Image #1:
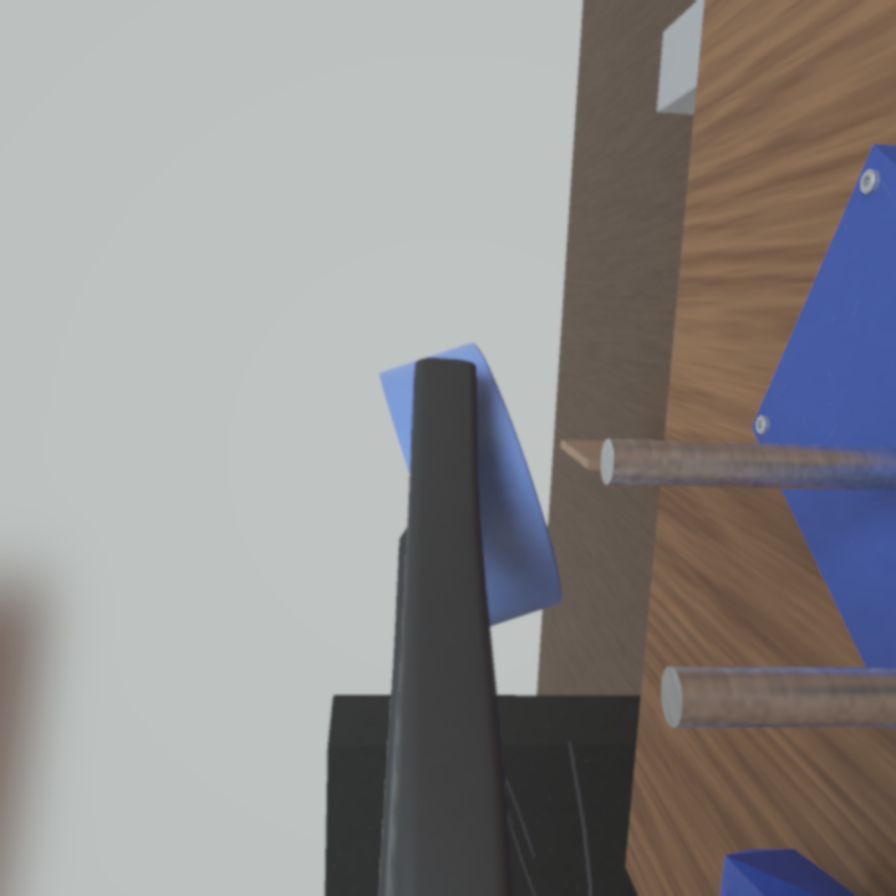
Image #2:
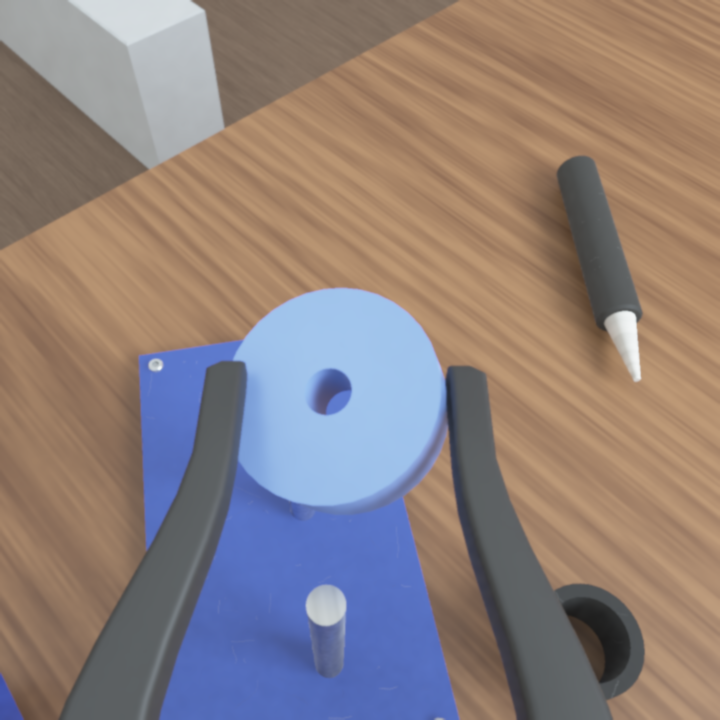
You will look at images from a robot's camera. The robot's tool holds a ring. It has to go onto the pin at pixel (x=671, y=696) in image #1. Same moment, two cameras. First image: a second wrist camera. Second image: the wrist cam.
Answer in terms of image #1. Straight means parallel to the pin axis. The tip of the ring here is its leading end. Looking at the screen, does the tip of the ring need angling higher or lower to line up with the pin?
Lower
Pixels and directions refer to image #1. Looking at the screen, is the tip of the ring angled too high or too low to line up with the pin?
Too high
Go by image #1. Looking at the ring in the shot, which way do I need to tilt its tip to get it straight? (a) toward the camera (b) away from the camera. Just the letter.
b
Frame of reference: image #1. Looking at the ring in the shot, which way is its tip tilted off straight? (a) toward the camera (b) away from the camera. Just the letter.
a
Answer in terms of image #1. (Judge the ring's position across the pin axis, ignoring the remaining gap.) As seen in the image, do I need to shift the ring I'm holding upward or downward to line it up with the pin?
downward
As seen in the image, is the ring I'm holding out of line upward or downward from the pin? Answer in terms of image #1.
upward
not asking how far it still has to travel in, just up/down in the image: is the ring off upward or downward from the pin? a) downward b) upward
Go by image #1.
b
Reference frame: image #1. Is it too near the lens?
No
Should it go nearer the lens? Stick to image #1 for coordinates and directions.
Yes
